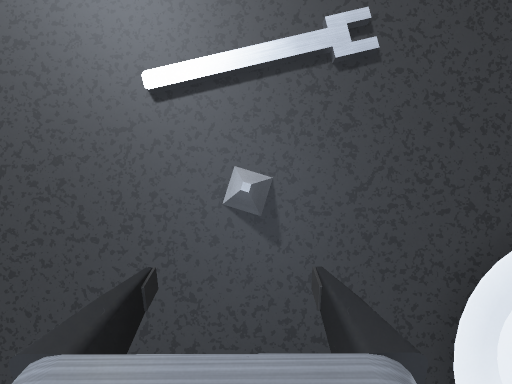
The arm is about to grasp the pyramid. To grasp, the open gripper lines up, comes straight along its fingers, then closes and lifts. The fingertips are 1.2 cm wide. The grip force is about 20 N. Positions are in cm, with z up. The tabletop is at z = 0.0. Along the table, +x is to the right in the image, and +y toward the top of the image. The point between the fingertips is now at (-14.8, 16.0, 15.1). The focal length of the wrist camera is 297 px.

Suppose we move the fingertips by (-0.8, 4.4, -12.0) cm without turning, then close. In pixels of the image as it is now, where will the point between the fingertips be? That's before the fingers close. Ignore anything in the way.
(235, 194)

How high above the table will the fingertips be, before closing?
3.1 cm

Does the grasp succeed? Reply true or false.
true

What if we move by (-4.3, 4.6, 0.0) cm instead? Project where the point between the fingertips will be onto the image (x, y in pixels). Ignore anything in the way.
(145, 179)

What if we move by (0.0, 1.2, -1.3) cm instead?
(236, 248)

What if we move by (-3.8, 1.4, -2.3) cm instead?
(169, 242)

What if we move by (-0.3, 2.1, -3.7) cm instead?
(234, 227)
